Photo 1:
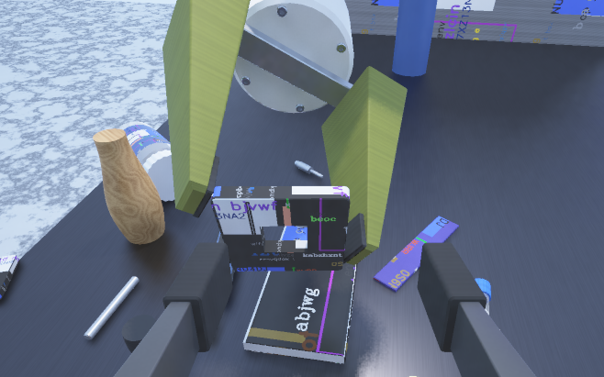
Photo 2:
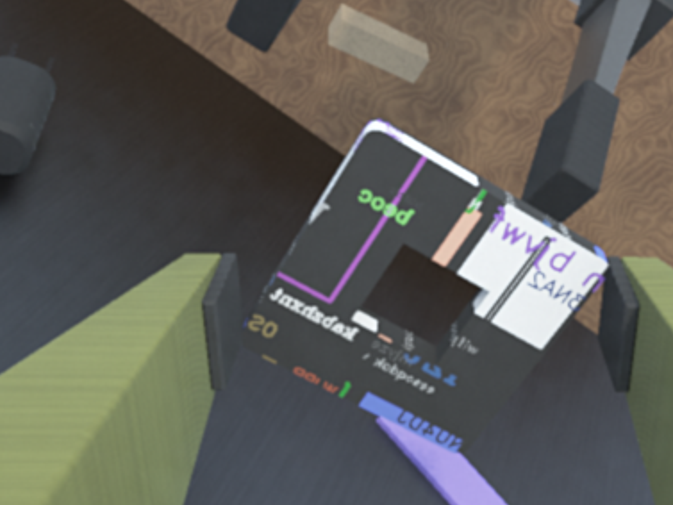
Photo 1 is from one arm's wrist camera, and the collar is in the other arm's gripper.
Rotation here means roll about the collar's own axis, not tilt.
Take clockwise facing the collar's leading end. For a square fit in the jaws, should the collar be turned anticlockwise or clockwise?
Clockwise
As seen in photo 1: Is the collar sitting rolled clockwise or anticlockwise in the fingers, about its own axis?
Anticlockwise
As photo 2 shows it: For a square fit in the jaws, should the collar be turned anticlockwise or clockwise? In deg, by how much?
Anticlockwise, 31°
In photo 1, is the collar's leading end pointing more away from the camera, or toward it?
Toward
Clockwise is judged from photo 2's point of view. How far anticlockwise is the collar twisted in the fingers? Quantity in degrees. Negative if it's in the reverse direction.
-31
